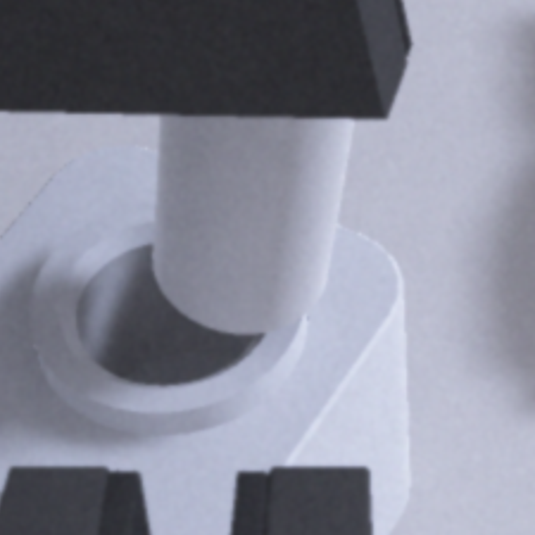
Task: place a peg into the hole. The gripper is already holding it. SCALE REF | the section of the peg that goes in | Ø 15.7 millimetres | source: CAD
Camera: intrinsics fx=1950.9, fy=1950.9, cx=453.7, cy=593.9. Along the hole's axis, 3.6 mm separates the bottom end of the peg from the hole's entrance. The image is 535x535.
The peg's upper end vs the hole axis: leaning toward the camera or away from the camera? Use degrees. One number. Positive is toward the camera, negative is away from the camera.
+4
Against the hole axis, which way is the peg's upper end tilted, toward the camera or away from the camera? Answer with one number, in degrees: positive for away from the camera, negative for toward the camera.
-4
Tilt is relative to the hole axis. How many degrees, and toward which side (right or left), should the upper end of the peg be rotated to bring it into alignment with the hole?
9° to the left
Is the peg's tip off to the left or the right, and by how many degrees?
The left, 9°
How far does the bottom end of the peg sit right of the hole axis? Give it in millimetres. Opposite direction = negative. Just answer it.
+7.0
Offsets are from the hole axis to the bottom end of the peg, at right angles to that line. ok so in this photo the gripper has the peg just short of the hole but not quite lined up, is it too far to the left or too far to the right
too far to the right
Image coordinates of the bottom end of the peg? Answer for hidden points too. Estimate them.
(240, 268)
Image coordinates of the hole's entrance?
(167, 301)
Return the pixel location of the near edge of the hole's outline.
(178, 375)
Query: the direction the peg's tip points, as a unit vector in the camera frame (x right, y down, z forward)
[-0.17, 0.48, 0.86]
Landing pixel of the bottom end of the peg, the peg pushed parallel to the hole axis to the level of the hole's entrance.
(243, 294)
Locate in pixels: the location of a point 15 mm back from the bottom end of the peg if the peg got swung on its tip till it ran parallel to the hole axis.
(223, 150)
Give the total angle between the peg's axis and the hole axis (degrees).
10 degrees
